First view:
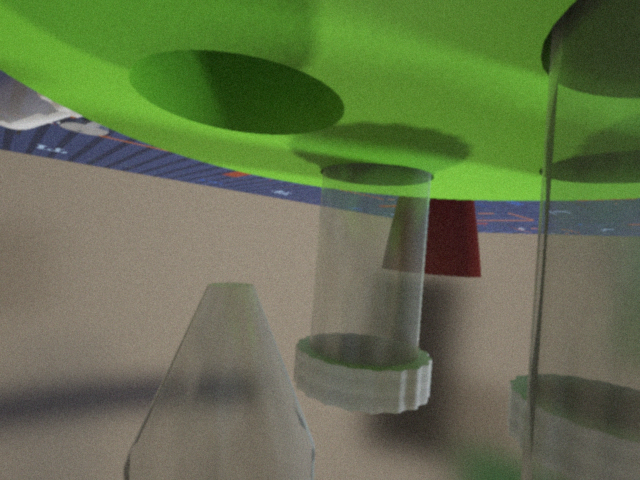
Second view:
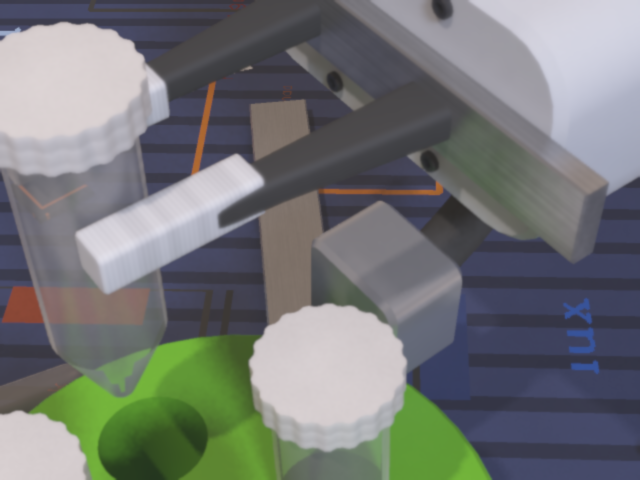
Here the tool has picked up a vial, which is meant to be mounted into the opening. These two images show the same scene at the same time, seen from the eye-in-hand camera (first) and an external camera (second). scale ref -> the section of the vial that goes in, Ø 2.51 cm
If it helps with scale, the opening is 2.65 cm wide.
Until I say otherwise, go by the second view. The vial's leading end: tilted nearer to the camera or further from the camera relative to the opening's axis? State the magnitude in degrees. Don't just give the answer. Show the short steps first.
If it were straight, the vial would be seen about 40° from end-on
It's seen about 37° from end-on
Its tail end leans 40 - 37 = 3° nearer to the camera, so its leading end points further from the camera
So: 3° further
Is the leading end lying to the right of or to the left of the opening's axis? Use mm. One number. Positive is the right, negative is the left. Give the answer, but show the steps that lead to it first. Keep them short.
Leading end at (121, 386), opening at (152, 440)
Gap along the axis ≈ 23.9 mm
Pushed straight in, it lands at (137, 448)
Its miss has a component of 17.3 px to the left
Scale that way ≈ 4.25 px/mm
Offset = 17.3 / 4.25 = 4.1 mm
So: -4.1
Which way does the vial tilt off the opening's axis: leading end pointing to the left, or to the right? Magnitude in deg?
1° left
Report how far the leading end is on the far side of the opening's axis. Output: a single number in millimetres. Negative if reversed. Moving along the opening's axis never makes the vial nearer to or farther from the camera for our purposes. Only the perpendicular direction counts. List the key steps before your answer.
The second view: leading end at (121, 386), opening at (152, 440)
The first view: leading end at (231, 284), opening at (242, 103)
Let g be the gap along the axis, d the offset away from the second view's camera, and s the offset to the right in the second view
s ≈ -4.1 mm
In the second view it looks 13.4 mm out along the axis: 0.6 g + 0.8 d + 0.01 s = 13.4
In the first view it looks 24.0 mm out along the axis: 0.94 g - 0.05 d - 0.33 s = 24.0
Solving: g = 24.0 mm, d = -1.2 mm
So: -1.2
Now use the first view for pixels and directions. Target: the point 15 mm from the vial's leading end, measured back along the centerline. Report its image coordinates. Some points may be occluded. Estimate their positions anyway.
(227, 392)
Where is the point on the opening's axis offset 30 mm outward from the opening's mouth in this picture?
(223, 335)
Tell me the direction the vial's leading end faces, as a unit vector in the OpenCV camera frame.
[0.03, -1.00, 0.01]
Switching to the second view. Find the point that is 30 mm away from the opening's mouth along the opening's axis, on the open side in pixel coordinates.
(134, 360)
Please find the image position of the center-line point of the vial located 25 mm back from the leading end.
(106, 315)
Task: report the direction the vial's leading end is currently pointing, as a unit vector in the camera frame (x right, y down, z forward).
[0.01, 0.69, 0.73]
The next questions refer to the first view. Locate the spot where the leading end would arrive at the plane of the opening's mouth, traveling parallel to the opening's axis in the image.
(245, 114)
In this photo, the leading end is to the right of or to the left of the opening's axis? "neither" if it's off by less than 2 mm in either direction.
neither
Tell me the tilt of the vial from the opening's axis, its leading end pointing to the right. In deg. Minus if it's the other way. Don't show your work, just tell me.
-3
